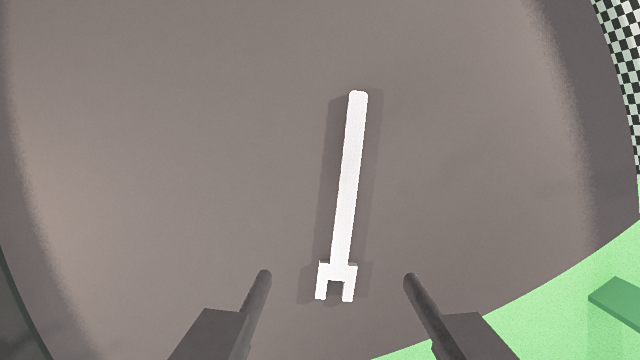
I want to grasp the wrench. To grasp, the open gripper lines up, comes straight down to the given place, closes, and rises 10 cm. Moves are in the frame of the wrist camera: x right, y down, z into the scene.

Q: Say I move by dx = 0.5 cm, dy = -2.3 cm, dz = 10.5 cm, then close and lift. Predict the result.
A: It's held firmly, and lifts cleanly.

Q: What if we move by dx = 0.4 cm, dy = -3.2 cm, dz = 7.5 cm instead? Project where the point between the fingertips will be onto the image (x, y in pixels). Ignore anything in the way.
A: (337, 208)

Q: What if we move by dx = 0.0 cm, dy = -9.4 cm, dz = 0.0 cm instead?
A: (338, 100)
